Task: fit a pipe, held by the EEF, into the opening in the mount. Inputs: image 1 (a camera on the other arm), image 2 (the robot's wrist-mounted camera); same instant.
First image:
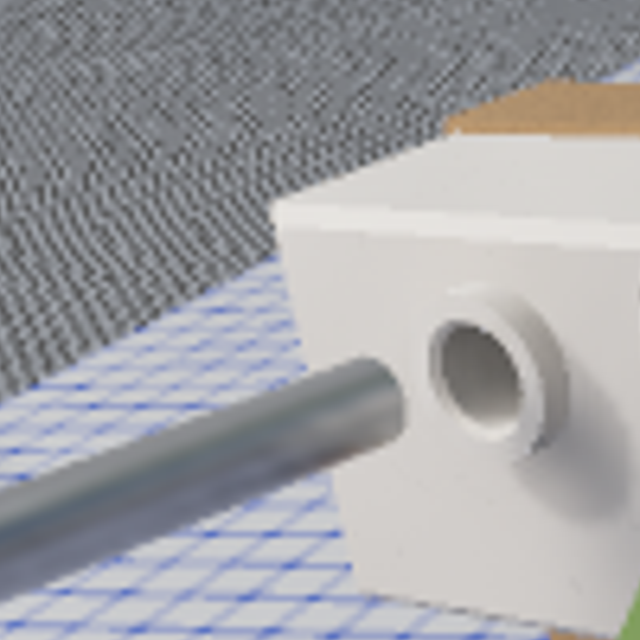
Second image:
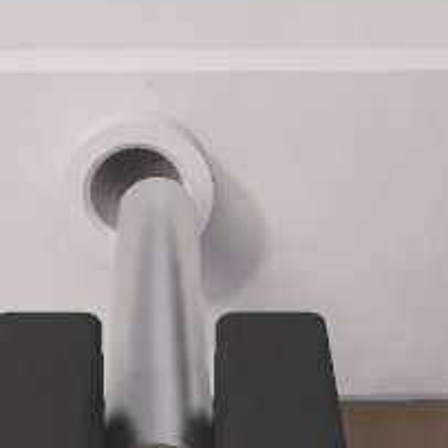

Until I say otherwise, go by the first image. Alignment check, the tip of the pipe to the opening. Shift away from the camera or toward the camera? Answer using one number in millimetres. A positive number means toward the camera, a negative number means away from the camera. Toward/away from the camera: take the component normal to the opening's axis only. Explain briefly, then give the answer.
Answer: The first image: tip at (373,400), opening at (475,380)
The second image: tip at (157,216), opening at (137,195)
Let g be the gap along the axis, d the offset away from the first image's camera, and s the offset downward in the first image
s ≈ -2.2 mm
In the first image it looks 8.2 mm out along the axis: 0.76 g + 0.64 d = 8.2
In the second image it looks 2.0 mm across the axis (right is positive): -0.91 d + 0.42 s = 2.0
Solving: g = 13.5 mm, d = -3.2 mm
So: -3.2
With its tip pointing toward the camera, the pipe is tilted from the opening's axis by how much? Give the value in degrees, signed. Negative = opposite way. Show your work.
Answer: If it were straight, the pipe would be seen about 52° from end-on
It's seen about 51° from end-on
Its back end leans 52 - 51 = 1° toward the camera, so its tip points away from the camera
So: -1
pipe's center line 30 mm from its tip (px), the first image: (72,518)
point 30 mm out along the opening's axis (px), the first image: (210,511)
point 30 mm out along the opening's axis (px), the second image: (133,324)
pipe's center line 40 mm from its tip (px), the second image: (158,392)
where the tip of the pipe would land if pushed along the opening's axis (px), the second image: (157,165)
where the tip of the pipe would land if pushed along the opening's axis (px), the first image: (485,347)
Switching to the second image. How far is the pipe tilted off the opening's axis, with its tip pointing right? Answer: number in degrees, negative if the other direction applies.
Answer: 0
